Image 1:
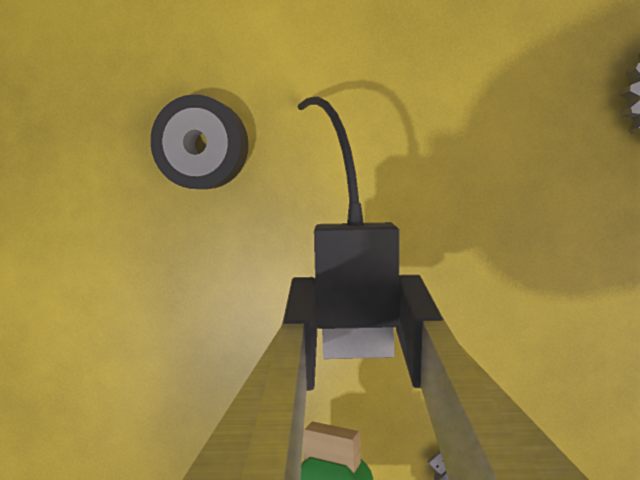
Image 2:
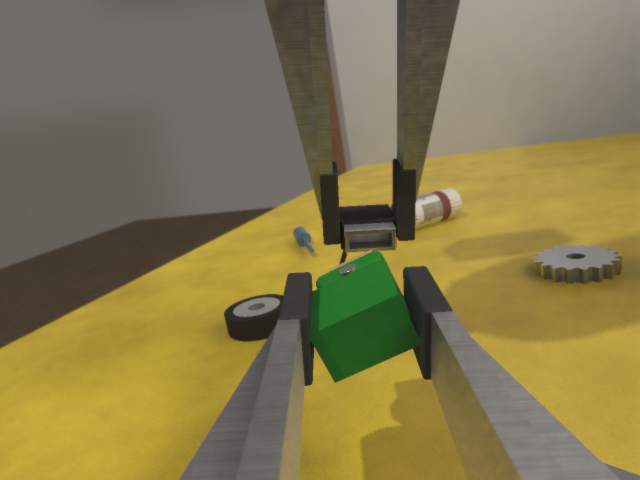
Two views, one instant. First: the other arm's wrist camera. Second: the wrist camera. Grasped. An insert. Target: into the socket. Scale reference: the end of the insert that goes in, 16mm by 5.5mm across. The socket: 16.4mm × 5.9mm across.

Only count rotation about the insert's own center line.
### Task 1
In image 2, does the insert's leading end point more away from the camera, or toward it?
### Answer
Away
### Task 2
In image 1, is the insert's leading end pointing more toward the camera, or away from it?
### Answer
Toward
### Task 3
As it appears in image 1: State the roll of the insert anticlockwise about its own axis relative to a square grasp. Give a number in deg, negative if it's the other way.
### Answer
-24
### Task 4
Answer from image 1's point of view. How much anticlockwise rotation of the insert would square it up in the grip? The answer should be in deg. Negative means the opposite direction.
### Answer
24
